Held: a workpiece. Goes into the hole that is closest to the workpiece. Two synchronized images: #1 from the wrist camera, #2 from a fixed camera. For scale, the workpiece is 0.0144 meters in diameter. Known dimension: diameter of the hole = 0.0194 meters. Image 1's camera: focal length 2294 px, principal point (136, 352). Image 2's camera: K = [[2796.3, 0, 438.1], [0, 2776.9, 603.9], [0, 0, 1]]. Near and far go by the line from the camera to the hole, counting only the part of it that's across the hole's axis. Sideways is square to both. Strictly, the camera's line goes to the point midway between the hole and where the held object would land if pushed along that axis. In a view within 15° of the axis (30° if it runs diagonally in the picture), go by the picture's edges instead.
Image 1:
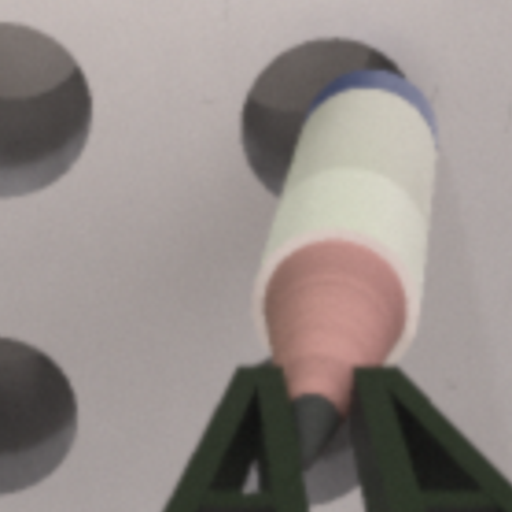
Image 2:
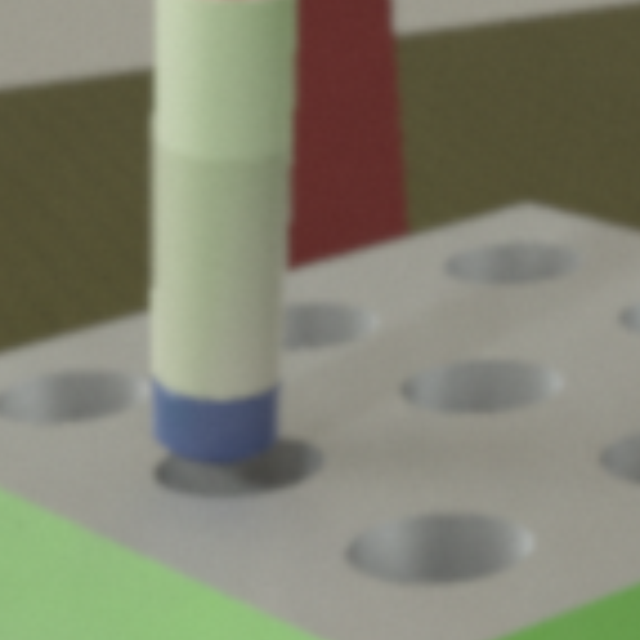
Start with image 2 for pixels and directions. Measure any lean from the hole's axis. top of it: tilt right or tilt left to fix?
left
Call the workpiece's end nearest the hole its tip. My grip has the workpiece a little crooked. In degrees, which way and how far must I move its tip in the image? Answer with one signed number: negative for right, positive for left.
-6°
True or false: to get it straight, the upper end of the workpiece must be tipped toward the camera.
False
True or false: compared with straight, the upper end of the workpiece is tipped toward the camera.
True
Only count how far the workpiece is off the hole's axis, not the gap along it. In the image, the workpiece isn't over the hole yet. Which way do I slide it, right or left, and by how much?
Right, 2 mm
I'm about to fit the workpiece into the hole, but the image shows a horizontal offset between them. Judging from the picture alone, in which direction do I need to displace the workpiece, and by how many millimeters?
Right, 2 mm.
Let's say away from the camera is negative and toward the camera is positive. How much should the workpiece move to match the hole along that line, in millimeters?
+3 mm
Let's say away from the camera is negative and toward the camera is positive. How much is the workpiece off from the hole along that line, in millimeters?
-3 mm
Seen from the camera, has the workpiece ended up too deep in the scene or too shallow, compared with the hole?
Too deep
